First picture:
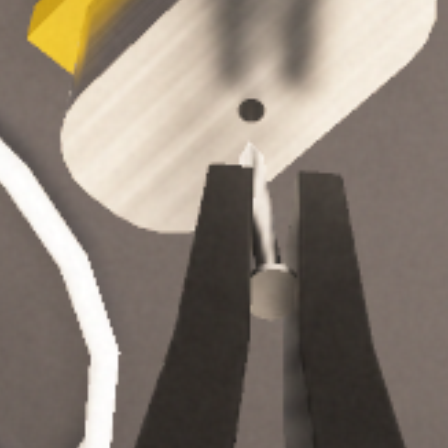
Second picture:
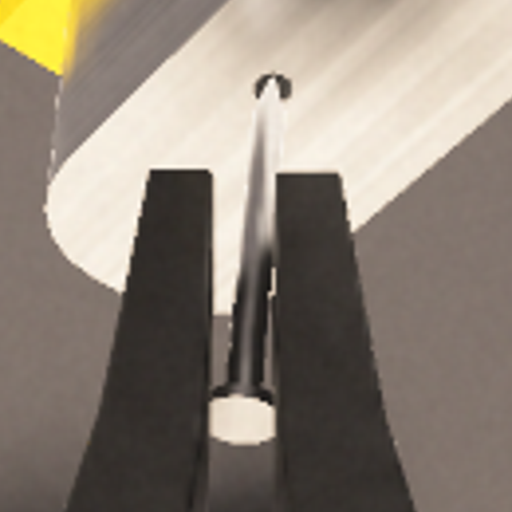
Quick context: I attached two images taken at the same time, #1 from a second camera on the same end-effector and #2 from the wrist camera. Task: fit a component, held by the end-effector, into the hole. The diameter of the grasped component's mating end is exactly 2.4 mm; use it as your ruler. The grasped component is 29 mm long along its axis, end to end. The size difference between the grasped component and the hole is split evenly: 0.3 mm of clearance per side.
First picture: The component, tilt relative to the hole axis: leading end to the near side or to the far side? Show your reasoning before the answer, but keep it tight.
If it were straight, the component would be seen about 33° from end-on
It's seen about 27° from end-on
Its tail end leans 33 - 27 = 6° to the near side, so its leading end points to the far side
So: far side
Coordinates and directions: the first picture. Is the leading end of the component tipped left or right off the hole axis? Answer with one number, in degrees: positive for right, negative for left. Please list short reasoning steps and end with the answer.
Leading end at (249, 143)
20 mm back along its center line: (264, 240)
If it were straight, that would be at (248, 259)
The difference has a component of 15.6 px right
At about 10.76 px/mm, that's 15.6 / 10.76 = 1.4 mm
Its tail end leans asin(1.4 / 20) = 4° that way, so its leading end points left
So: -4
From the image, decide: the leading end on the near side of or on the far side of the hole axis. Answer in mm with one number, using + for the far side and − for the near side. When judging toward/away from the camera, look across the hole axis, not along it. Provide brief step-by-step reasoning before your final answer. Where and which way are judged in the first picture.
The first picture: leading end at (249, 143), hole at (251, 110)
The second picture: leading end at (272, 79), hole at (273, 88)
Let g be the gap along the axis, d the offset away from the first picture's camera, and s the offset to the right in the first picture
s ≈ -0.2 mm
In the first picture it looks 3.4 mm out along the axis: 0.52 g + 0.85 d = 3.4
In the second picture it looks -0.7 mm out along the axis: 0.65 g - 0.76 d + 0.06 s = -0.7
Solving: g = 2.1 mm, d = 2.7 mm
So: 2.7
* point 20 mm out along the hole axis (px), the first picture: (250, 222)
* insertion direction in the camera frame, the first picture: [-0.02, -0.60, 0.80]
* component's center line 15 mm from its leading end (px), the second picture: (257, 242)
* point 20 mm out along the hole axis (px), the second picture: (272, 285)
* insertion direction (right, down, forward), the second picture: [0.00, -0.71, 0.70]
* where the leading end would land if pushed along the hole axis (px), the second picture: (272, 60)
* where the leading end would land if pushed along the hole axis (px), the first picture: (249, 132)
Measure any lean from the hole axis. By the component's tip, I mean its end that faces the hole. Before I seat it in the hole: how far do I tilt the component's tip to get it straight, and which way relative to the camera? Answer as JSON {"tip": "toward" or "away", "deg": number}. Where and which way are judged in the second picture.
{"tip": "away", "deg": 6}
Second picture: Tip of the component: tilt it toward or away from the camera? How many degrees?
Away, 6°
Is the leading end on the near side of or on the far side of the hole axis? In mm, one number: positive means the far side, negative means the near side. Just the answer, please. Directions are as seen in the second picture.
-2.7
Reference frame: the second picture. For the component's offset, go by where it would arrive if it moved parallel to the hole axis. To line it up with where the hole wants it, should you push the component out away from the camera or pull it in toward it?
Push out
